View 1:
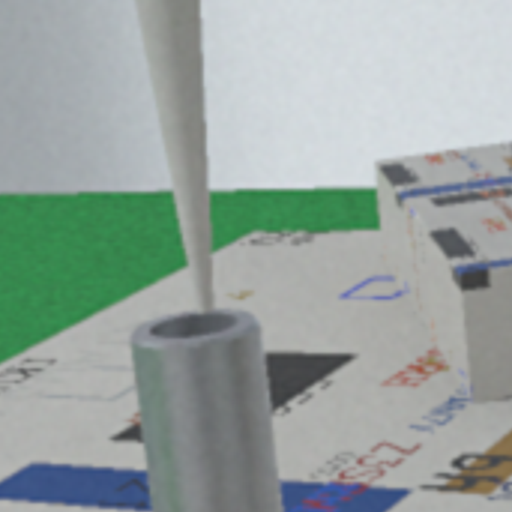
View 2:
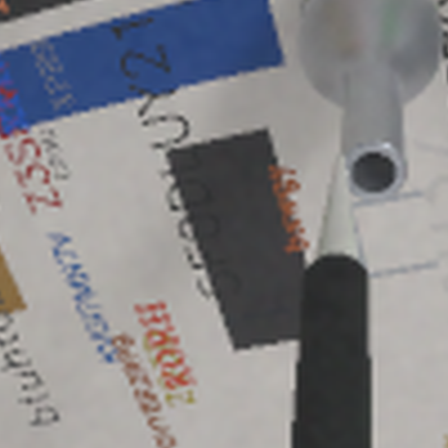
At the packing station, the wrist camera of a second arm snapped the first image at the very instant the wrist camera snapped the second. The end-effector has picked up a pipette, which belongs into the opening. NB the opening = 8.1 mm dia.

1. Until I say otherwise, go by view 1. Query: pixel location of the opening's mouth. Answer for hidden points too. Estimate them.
[194, 325]
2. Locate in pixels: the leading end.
[205, 310]
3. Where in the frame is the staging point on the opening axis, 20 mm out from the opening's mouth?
[166, 105]
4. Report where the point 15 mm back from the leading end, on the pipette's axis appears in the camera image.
[184, 138]
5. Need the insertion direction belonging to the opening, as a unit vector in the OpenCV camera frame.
[0.15, 0.95, 0.27]
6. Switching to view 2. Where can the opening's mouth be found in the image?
[373, 172]
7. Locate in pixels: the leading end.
[340, 158]
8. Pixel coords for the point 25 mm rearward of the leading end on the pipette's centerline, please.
[337, 232]
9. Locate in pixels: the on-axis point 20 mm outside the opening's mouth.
[375, 230]
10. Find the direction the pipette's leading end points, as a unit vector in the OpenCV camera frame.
[0.00, -0.67, 0.74]
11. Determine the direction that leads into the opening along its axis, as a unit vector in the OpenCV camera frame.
[0.00, -0.67, 0.74]
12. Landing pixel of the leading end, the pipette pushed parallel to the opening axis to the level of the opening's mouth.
[340, 150]
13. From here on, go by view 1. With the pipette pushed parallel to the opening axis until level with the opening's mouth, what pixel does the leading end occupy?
[210, 344]
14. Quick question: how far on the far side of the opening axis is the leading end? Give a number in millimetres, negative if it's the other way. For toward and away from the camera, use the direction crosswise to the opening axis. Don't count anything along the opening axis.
-7.2
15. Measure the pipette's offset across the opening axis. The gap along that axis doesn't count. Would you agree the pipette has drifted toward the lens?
Yes
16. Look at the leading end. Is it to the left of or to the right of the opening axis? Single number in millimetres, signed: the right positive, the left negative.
1.2
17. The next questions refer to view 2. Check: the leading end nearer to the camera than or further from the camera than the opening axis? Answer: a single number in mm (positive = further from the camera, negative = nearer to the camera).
-4.4
